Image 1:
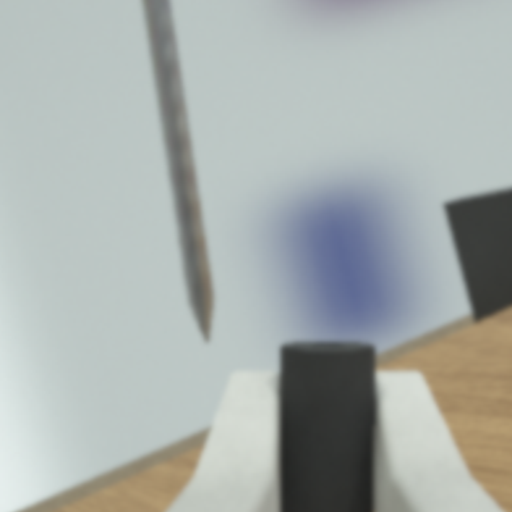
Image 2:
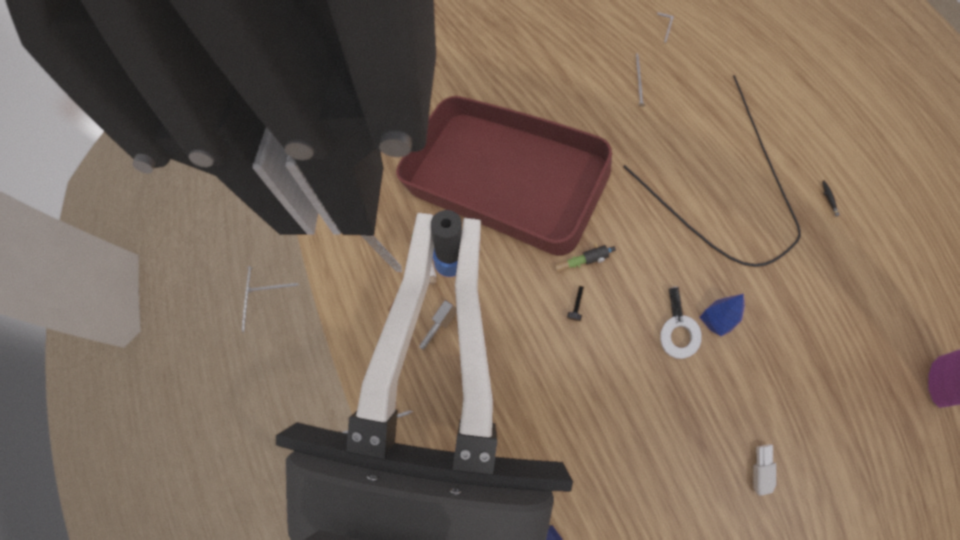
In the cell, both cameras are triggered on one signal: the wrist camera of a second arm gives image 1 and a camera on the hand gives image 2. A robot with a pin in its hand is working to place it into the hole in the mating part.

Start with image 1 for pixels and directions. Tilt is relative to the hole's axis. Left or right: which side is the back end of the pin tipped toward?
Left

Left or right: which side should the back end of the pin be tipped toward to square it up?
Right

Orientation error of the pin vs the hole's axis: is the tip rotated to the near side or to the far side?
far side

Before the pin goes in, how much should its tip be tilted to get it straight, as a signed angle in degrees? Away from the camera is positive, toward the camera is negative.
-4°

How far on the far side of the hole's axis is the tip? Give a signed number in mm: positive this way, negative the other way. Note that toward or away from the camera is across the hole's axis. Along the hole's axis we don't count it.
-23.1

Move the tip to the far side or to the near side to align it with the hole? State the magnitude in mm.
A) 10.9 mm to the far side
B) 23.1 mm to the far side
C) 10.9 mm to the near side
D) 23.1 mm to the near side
B
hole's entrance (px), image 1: (327, 344)
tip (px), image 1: (207, 341)
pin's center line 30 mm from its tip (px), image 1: (164, 58)
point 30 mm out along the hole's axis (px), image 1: (327, 116)
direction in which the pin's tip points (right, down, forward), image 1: [0.14, 0.99, 0.09]
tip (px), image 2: (401, 271)
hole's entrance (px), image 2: (446, 223)
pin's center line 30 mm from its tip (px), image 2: (373, 242)
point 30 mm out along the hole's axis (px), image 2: (442, 182)
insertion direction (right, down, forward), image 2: [-0.04, 0.35, 0.94]
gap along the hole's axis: 2.3 mm
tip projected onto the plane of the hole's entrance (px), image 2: (402, 273)
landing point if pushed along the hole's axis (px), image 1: (207, 363)

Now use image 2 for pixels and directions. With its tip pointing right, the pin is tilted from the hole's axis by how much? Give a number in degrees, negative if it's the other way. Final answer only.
9

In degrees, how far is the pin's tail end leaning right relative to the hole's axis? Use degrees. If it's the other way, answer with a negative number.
-9
